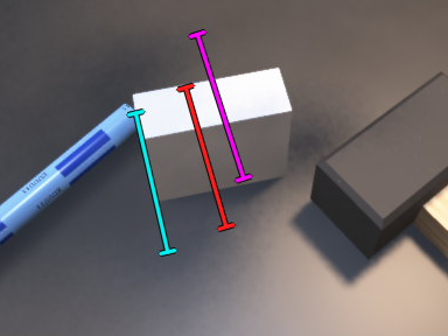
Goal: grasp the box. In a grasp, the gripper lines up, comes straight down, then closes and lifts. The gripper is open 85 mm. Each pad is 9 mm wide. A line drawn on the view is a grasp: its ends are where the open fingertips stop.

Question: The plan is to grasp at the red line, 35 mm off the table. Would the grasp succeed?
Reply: Yes.
